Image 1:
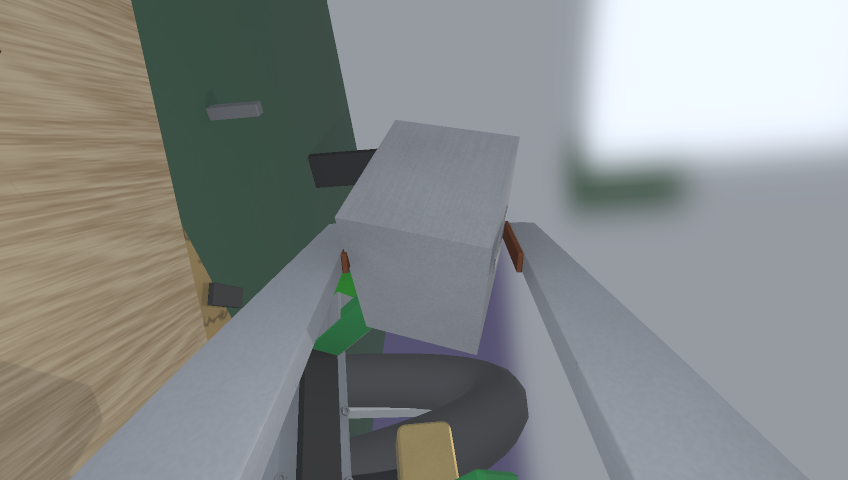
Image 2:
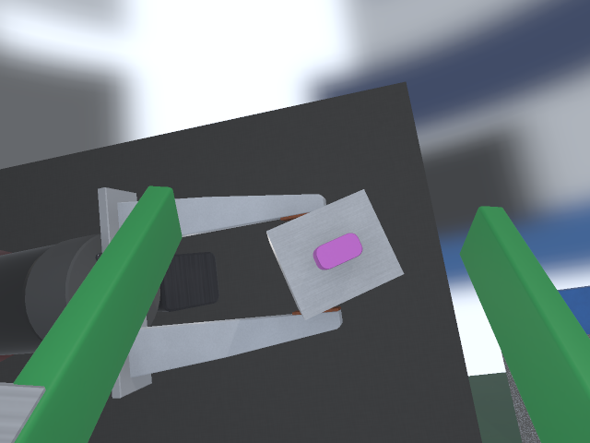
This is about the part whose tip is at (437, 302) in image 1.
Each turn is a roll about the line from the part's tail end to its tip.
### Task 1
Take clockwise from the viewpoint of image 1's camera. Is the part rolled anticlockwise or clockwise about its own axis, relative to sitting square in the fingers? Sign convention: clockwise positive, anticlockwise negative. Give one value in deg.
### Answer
16

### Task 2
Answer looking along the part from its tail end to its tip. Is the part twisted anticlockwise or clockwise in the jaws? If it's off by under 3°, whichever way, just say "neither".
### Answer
Clockwise

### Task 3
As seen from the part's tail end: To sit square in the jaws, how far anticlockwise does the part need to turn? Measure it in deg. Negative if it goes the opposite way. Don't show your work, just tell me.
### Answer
16

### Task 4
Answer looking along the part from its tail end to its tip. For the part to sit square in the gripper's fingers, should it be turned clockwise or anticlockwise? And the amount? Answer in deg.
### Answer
16° anticlockwise
